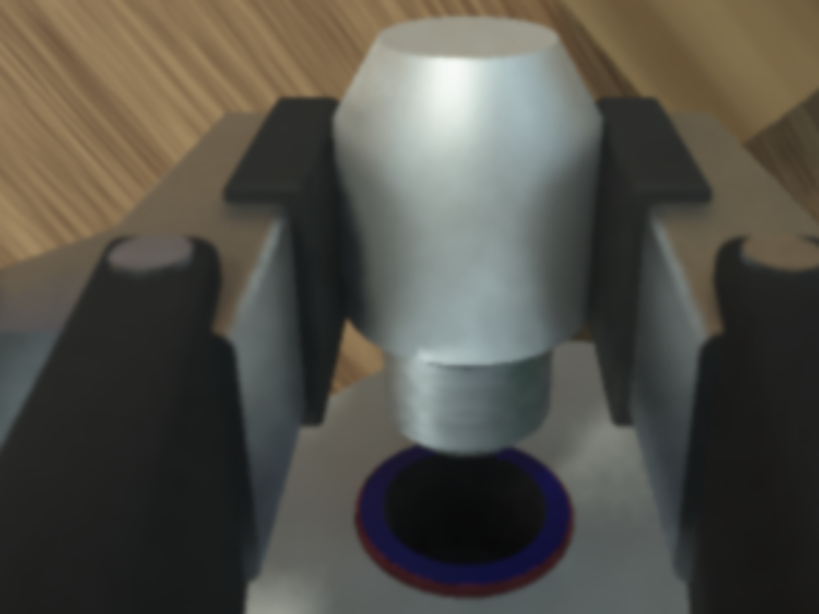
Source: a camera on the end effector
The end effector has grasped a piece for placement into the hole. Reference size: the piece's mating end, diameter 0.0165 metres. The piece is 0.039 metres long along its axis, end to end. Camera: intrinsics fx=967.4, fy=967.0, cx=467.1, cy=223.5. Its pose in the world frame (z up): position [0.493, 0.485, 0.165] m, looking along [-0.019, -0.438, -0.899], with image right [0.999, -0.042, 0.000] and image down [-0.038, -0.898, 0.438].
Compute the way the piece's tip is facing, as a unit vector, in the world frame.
[-0.04, -1.00, 0.02]
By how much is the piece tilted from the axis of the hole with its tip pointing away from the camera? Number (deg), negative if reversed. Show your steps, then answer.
If it were straight, the piece would be seen about 53° from end-on
It's seen about 54° from end-on
Its rear end leans 54 - 53 = 1° away from the camera, so its tip points toward the camera
Answer: -1
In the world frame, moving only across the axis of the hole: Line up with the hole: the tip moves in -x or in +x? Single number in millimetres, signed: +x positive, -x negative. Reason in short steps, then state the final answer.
Move right ≈ 0.1 mm, along [1.00, -0.08, 0.03]
Move away from the camera ≈ -2.8 mm, along [0.03, 0.00, -1.00]
x: 0.1 × 1.0 + -2.8 × 0.03 = 0.0 mm
Answer: 0.0
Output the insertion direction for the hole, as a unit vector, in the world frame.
[-0.08, -1.00, 0.00]
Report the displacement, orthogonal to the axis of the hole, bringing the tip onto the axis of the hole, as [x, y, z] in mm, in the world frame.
[0.0, 0.0, 2.8]
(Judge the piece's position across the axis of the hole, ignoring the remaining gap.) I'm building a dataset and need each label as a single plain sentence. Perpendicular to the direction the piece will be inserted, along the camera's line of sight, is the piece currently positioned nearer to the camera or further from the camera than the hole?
It is positioned further from the camera.
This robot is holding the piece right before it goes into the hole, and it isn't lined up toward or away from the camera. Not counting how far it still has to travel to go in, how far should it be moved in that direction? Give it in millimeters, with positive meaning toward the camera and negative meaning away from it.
+2.8 mm
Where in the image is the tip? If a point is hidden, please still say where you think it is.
(467, 420)
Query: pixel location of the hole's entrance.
(464, 504)
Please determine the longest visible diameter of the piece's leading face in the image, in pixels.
114 px
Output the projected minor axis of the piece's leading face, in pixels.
68 px
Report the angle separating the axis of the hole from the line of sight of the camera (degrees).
48°
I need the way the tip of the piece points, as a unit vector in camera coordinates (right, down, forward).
[0.00, 0.91, 0.42]
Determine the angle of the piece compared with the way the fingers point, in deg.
90°
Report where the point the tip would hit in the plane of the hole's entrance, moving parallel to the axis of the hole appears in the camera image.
(464, 485)
